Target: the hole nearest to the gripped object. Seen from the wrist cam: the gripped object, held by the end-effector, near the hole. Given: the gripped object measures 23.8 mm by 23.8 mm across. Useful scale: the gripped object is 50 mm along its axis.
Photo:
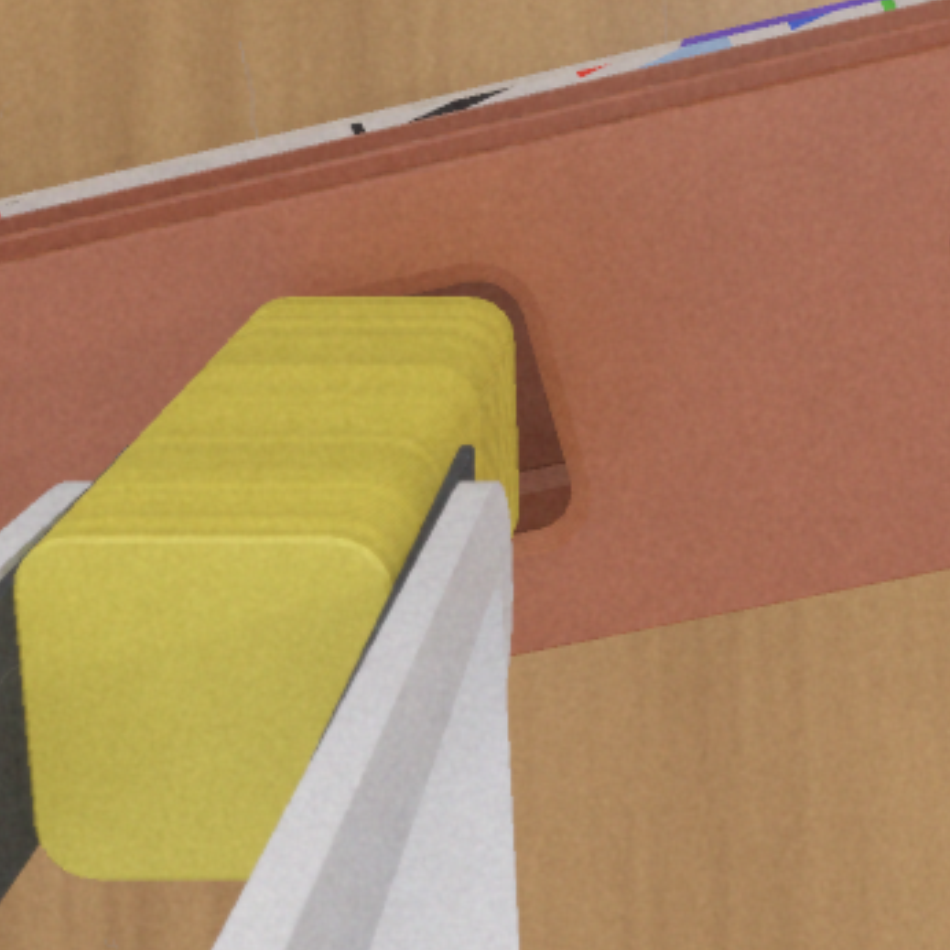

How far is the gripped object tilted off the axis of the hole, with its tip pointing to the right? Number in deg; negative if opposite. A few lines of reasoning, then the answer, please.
Tip at (385, 422)
50 mm back along its center line: (211, 711)
If it were straight, that would be at (162, 709)
The difference has a component of 48.4 px to the right
At about 15.35 px/mm, that's 48.4 / 15.35 = 3.2 mm
Its rear end leans asin(3.2 / 50) = 4° that way, so its tip points to the left
Final answer: -4

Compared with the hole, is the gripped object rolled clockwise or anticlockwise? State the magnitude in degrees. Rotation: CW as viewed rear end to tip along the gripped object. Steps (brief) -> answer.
Across its tip, its midline runs from (253, 422) to (517, 422)
Matched to the hole, that would run from (259, 452) to (512, 392)
So it's rolled about 14° clockwise
Final answer: Clockwise, 14 degrees

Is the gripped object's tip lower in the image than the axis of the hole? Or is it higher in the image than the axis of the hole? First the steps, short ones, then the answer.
Tip at (385, 422), hole at (417, 429)
Gap along the axis ≈ 2.4 mm
Pushed straight in, it lands at (393, 412)
Its miss has a component of 15.6 px toward the top of the picture
Scale that way ≈ 10.33 px/mm
Offset = 15.6 / 10.33 = 1.5 mm
Final answer: Higher

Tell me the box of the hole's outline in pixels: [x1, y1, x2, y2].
[252, 274, 580, 576]

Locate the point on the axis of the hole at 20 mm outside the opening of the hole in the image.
(351, 520)

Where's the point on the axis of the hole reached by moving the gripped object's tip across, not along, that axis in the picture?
(410, 438)
